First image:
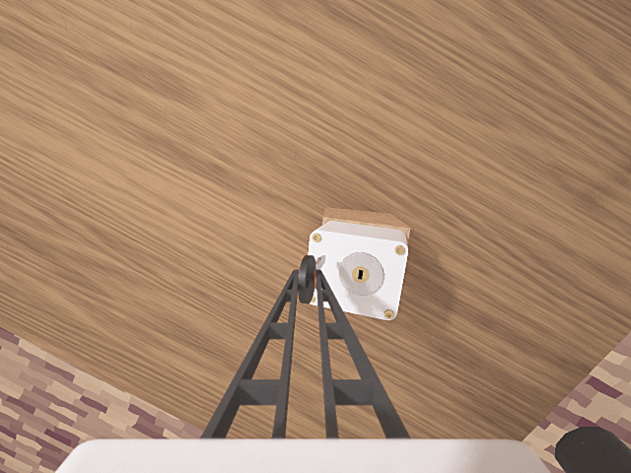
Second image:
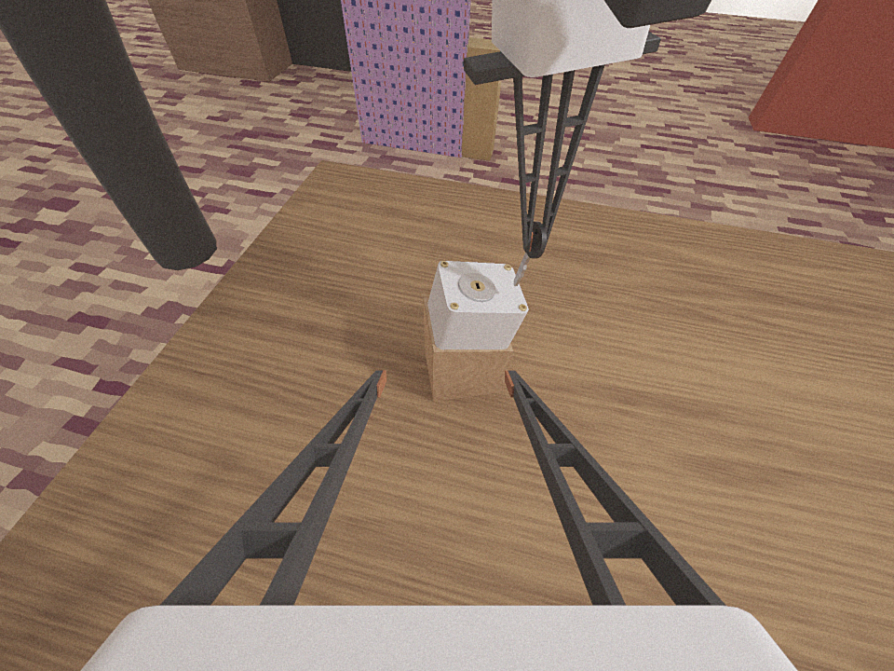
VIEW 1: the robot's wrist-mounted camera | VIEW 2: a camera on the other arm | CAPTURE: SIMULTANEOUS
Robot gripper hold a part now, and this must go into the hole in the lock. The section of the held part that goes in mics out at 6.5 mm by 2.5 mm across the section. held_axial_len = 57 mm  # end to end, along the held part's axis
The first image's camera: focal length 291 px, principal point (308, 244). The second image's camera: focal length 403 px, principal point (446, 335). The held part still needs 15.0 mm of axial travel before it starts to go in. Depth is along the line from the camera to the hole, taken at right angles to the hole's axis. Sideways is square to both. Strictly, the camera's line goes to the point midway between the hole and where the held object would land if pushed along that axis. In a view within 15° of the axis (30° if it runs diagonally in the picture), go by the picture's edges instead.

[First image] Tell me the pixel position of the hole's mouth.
(360, 274)
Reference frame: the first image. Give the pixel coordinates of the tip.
(324, 256)
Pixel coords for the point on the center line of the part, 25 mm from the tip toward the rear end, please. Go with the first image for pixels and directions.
(315, 267)
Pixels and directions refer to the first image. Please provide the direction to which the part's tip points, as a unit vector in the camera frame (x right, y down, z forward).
[0.24, -0.23, 0.94]
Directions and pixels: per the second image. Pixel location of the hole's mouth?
(477, 285)
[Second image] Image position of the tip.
(515, 285)
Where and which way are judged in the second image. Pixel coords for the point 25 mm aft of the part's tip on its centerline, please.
(525, 261)
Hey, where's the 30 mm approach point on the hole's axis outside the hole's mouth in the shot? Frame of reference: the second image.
(488, 258)
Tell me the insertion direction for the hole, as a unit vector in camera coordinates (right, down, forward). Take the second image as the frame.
[-0.22, 0.62, 0.76]
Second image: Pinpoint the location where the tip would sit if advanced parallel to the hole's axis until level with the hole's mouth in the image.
(509, 298)
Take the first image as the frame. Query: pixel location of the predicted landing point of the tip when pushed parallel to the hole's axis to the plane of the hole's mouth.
(328, 251)
